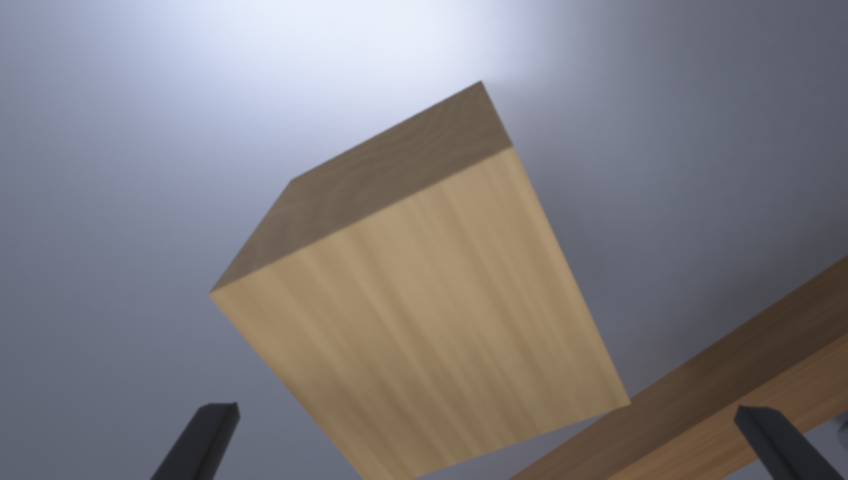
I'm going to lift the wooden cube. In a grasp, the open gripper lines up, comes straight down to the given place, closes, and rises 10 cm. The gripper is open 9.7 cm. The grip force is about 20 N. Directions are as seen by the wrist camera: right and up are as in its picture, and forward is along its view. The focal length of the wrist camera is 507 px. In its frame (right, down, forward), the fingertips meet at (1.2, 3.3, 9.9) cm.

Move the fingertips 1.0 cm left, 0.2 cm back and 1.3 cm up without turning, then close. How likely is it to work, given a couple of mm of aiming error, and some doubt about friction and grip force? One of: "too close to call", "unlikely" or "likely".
unlikely

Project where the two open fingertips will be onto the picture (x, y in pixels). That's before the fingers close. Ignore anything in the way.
(181, 346) and (687, 348)

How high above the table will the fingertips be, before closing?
6.7 cm

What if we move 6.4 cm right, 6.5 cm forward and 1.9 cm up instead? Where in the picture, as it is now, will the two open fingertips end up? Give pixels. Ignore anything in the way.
(507, 285) and (808, 286)

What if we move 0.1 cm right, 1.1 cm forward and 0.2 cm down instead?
(262, 399) and (707, 401)
